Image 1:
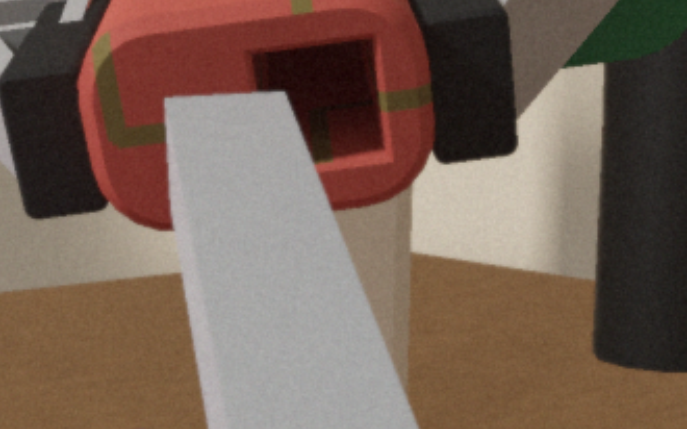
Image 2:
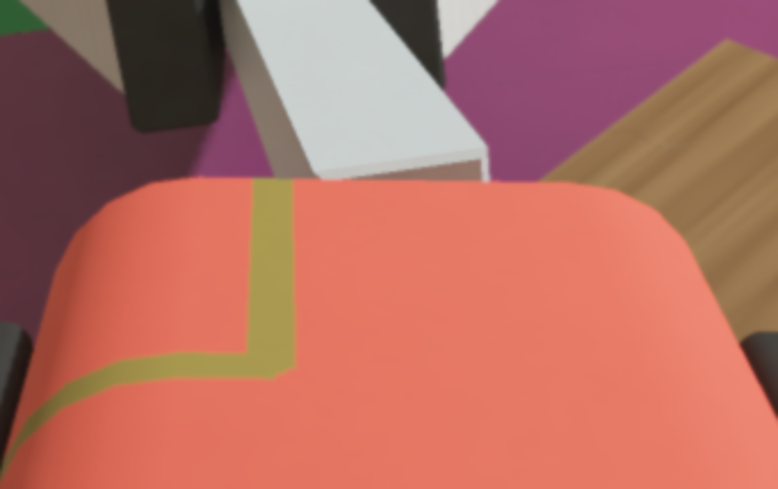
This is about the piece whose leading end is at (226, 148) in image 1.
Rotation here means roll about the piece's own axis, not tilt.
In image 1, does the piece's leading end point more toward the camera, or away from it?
Away
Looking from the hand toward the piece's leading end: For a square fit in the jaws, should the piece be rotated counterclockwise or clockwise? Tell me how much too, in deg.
Clockwise, 2°
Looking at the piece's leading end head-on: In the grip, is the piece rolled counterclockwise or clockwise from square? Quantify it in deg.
Clockwise, 2°
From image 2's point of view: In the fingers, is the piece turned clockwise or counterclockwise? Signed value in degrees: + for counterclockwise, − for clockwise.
-2
